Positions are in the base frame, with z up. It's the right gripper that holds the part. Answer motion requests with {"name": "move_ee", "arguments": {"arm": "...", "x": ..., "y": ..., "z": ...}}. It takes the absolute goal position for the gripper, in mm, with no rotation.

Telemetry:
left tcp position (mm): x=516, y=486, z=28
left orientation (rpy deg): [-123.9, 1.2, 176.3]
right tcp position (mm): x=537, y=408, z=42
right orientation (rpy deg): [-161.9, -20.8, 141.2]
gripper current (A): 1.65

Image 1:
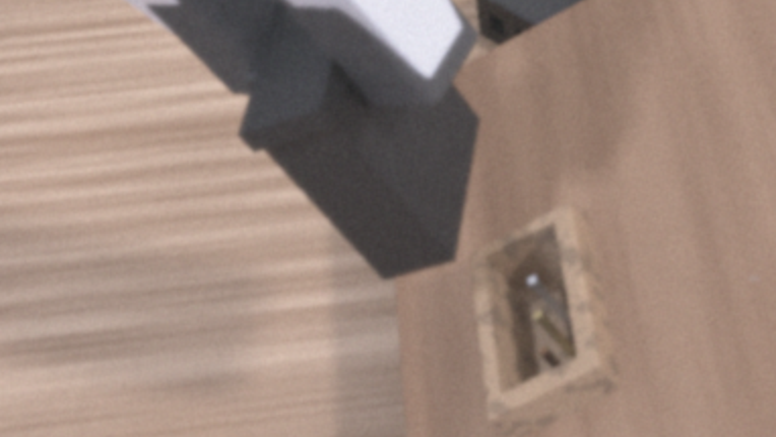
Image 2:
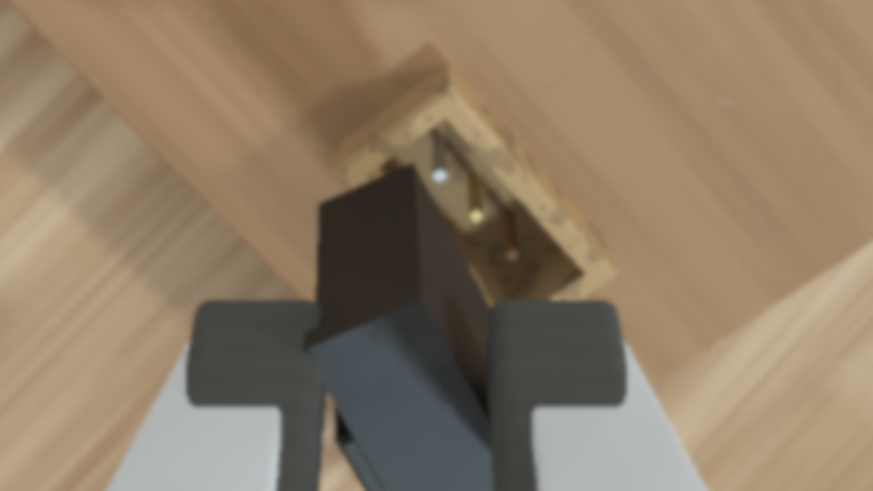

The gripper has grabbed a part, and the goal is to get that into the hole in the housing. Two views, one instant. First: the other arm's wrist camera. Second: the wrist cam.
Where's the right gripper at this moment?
x=537, y=408, z=42
